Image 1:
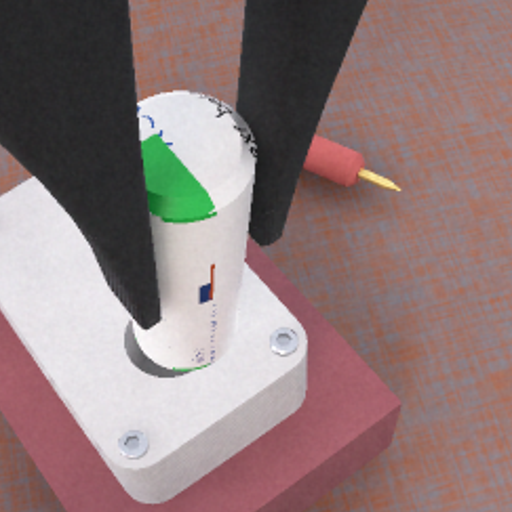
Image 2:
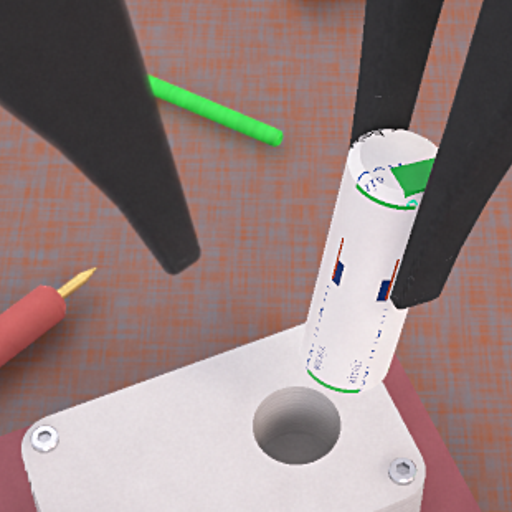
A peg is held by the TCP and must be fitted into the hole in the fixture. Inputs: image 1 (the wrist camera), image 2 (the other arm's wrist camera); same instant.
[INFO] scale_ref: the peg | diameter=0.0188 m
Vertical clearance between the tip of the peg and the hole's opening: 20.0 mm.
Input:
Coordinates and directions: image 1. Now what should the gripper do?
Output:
Tilt the peg's top 4° left and 8° away from the camera, pivoting on its bottom. Move the peg 3.5 mm left and 9.6 mm away from the camera. Then guide it straight in.

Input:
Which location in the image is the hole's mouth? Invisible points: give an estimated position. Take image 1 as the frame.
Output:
(169, 336)

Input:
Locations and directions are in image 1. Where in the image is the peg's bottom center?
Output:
(185, 325)

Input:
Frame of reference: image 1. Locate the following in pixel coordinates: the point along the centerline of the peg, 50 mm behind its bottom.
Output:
(181, 188)

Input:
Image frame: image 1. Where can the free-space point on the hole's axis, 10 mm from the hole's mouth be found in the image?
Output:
(163, 312)

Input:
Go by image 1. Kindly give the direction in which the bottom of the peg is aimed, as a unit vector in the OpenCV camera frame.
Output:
[0.00, 0.42, 0.91]

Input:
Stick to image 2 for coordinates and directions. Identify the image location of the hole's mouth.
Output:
(296, 424)

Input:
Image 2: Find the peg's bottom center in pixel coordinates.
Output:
(343, 360)

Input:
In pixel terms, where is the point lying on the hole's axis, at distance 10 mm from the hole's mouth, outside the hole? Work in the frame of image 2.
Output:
(297, 400)

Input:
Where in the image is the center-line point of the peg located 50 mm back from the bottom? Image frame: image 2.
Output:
(389, 199)

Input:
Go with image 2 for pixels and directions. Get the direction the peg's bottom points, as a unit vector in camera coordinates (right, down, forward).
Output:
[-0.17, 0.70, 0.69]

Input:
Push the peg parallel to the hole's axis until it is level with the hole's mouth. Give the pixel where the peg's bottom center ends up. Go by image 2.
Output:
(340, 409)

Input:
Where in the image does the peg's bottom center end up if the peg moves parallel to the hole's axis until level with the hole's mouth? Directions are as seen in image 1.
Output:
(196, 372)

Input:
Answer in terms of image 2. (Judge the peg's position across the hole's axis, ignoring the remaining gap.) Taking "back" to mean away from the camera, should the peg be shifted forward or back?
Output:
forward
